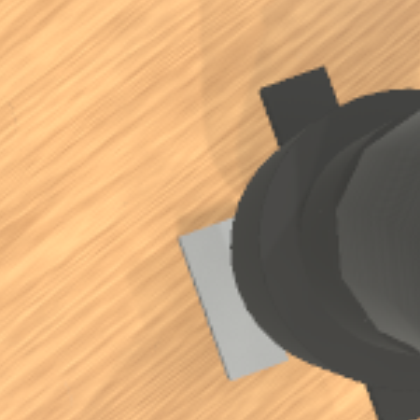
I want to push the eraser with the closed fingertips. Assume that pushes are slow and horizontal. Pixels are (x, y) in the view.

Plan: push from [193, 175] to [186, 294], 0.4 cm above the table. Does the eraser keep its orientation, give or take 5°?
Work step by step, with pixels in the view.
In the view, it goes mostly down.
The center of mass is at [231, 298].
The push's line passes left of the center of mass.
Pushing down, left of the center of mass, turns it counterclockwise.
Answer: No.
